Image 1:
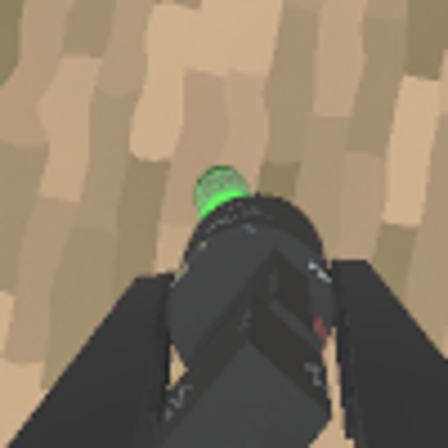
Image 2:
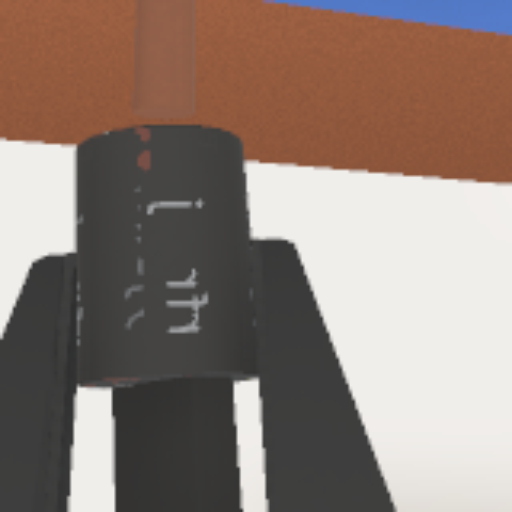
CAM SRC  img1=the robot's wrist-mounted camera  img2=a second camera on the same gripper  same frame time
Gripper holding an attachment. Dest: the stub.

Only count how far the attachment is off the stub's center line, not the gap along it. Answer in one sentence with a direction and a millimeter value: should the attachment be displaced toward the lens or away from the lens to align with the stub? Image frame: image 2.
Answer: It should be displaced 1.4 mm toward the lens.
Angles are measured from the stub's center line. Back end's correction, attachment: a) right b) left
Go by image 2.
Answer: b
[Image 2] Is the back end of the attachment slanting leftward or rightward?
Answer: It slants rightward.
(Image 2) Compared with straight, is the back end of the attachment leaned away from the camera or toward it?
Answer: Toward the camera
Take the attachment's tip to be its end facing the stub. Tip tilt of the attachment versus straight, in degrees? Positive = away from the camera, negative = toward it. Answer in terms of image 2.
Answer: +3.7°
